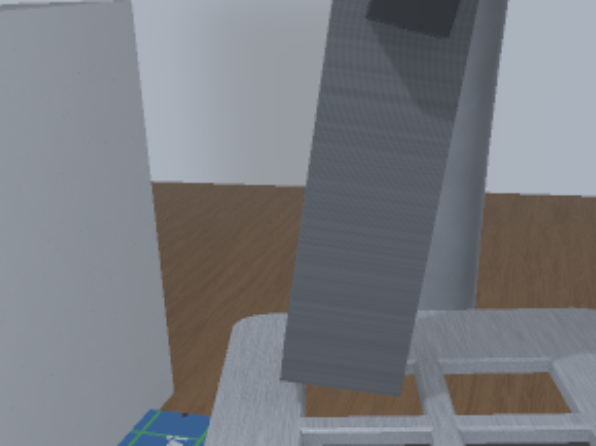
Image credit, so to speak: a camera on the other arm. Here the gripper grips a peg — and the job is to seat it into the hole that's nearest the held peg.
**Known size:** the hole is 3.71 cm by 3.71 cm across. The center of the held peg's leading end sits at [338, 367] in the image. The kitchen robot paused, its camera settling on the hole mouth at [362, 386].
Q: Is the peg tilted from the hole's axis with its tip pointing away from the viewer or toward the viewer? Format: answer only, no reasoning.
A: toward
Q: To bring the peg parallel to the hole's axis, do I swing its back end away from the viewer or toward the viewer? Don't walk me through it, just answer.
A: toward
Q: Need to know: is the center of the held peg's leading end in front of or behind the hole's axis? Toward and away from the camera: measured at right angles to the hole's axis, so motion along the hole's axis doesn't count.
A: behind
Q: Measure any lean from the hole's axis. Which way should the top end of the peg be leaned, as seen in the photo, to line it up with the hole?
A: Left
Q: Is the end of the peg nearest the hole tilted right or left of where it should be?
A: left
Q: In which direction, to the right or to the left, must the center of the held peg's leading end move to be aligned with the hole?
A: right
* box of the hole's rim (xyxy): [303, 360, 427, 415]
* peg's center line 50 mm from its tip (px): [363, 214]
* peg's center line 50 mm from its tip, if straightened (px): [336, 216]
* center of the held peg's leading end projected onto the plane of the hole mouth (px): [338, 380]
